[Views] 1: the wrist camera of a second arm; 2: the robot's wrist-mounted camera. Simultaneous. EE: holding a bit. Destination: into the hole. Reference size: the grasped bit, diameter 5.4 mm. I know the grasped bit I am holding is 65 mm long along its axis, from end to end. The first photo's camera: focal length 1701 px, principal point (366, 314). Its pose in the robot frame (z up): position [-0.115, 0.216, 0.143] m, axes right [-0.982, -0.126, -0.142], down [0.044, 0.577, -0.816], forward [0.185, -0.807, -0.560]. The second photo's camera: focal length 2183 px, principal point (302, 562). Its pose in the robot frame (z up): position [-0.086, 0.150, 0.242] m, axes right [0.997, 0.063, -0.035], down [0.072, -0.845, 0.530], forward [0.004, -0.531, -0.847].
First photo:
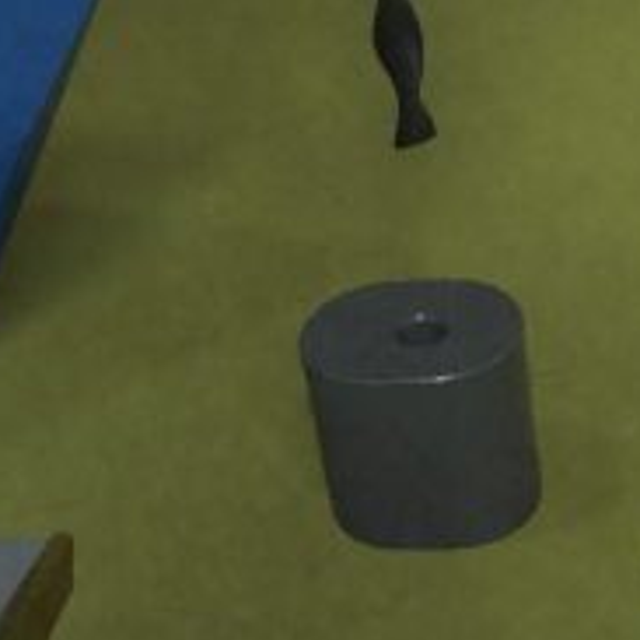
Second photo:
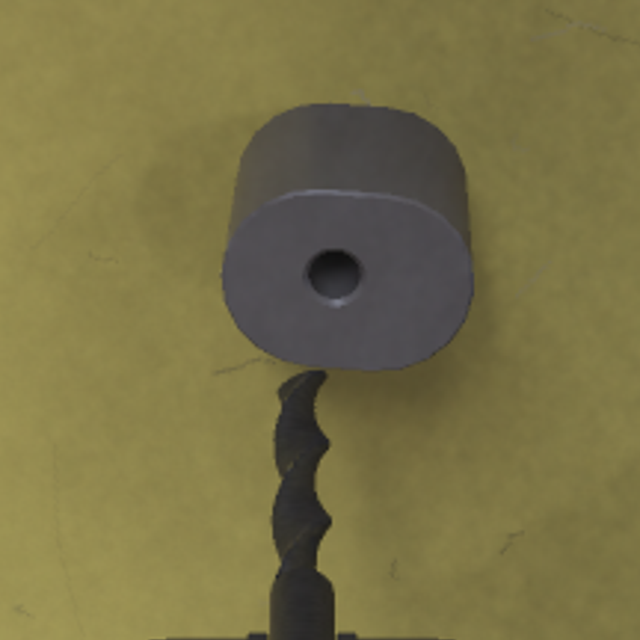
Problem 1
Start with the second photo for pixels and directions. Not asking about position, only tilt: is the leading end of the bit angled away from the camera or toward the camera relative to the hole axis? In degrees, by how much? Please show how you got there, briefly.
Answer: If it were straight, the bit would be seen about 27° from end-on
It's seen about 29° from end-on
Its back end leans 29 - 27 = 2° away from the camera, so its leading end points toward the camera
Answer: toward, 2°
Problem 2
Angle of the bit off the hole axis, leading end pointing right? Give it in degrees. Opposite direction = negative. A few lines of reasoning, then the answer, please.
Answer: Leading end at (302, 384)
30 mm back along its center line: (302, 552)
If it were straight, that would be at (290, 545)
The difference has a component of 12.5 px right
At about 11.63 px/mm, that's 12.5 / 11.63 = 1.1 mm
Its back end leans asin(1.1 / 30) = 2° that way, so its leading end points left
Answer: -2
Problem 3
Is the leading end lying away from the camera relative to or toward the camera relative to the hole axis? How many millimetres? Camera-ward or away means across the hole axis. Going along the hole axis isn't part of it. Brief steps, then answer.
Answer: The second photo: leading end at (302, 384), hole at (334, 277)
The first photo: leading end at (415, 140), hole at (421, 330)
Let g be the gap along the axis, d the offset away from the second photo's camera, and s the offset to the right in the second photo
s ≈ -2.6 mm
In the second photo it looks 10.5 mm out along the axis: 0.42 g + 0.91 d + 0.01 s = 10.5
In the first photo it looks 20.8 mm out along the axis: 0.82 g + 0.56 d + 0.1 s = 20.8
Solving: g = 26.0 mm, d = -0.4 mm
Answer: toward, 0.4 mm
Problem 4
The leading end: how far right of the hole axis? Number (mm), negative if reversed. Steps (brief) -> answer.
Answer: Leading end at (302, 384), hole at (334, 277)
Gap along the axis ≈ 25.8 mm
Pushed straight in, it lands at (310, 273)
Its miss has a component of 24.2 px left
Scale that way ≈ 9.29 px/mm
Offset = 24.2 / 9.29 = 2.6 mm
Answer: -2.6
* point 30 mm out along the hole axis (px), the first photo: (387, 107)
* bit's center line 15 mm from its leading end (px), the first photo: (393, 14)
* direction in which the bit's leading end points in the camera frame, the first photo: [0.17, 0.83, 0.53]
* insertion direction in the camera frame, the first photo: [0.14, 0.82, 0.56]
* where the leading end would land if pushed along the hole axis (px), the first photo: (443, 330)
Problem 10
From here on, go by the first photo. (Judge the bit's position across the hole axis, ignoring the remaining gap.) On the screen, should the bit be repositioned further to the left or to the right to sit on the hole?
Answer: It should be repositioned further to the left.
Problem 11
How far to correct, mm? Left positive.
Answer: 2.5 mm
